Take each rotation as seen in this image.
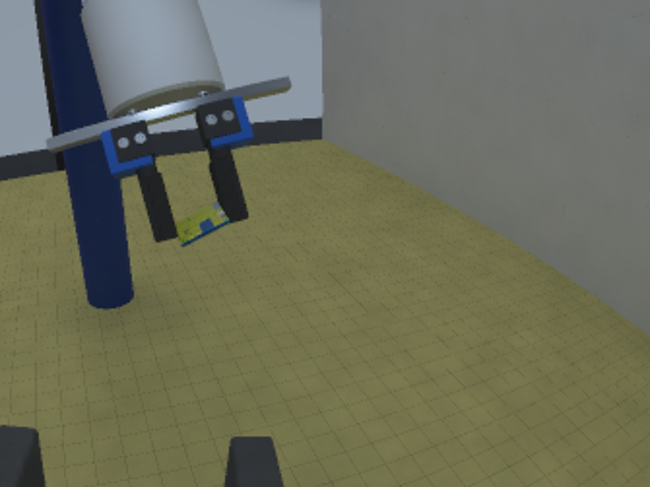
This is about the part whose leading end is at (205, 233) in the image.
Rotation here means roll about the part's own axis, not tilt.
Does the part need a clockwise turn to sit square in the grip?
yes
